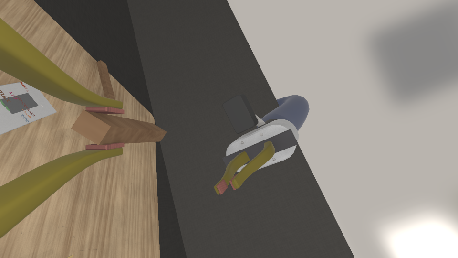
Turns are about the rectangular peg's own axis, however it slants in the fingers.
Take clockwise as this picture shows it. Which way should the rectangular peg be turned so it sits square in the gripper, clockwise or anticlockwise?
Anticlockwise
